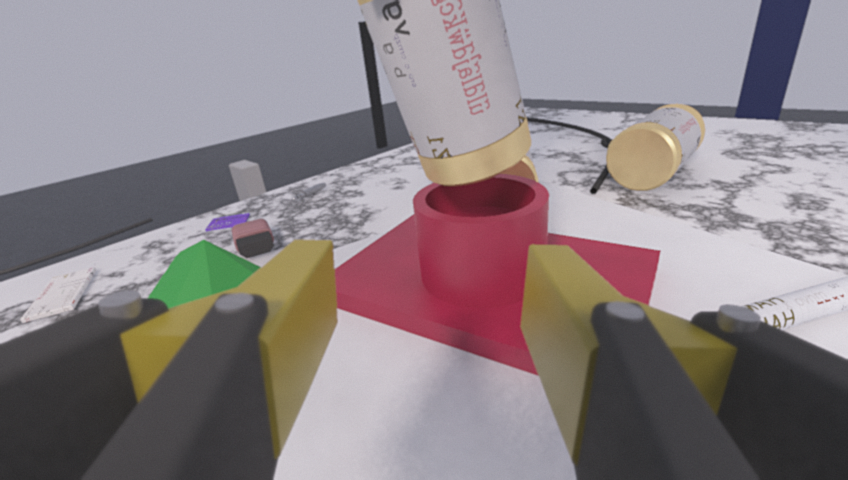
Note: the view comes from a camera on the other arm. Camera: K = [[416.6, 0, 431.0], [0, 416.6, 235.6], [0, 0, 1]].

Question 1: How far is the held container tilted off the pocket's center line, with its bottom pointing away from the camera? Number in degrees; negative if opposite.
+7.4
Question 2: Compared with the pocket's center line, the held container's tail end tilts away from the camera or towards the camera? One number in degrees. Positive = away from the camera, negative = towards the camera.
-7.4
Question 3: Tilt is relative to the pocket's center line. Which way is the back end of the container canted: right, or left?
It's canted left.
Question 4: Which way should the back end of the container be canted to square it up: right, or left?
It should be canted right.
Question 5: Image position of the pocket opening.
(479, 194)
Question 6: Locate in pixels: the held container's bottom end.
(477, 159)
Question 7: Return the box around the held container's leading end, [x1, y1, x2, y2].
[430, 135, 528, 185]
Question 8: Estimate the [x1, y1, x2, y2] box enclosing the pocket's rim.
[425, 177, 535, 217]
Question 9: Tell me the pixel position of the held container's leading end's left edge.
(430, 172)
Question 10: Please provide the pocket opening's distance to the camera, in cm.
21.7 cm
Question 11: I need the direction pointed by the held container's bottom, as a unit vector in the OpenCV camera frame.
[0.33, 0.79, 0.51]
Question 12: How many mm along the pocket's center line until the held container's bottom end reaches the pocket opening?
19 mm
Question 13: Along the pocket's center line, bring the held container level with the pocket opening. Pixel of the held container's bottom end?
(479, 194)
